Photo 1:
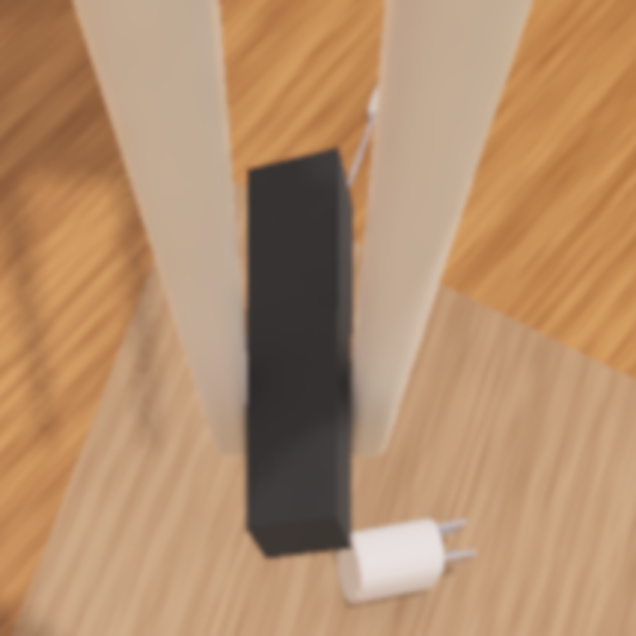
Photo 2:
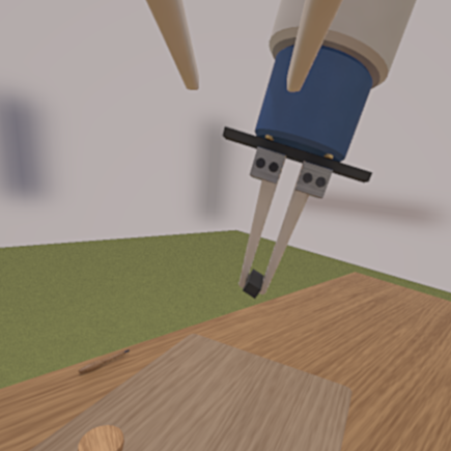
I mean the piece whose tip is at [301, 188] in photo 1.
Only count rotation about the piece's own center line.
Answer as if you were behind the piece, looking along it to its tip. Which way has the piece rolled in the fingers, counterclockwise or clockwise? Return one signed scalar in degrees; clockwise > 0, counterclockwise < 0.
-15

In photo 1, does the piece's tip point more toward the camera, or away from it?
away

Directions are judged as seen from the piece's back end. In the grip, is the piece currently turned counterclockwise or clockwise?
counterclockwise

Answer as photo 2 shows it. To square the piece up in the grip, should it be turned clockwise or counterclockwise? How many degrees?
counterclockwise, 15°
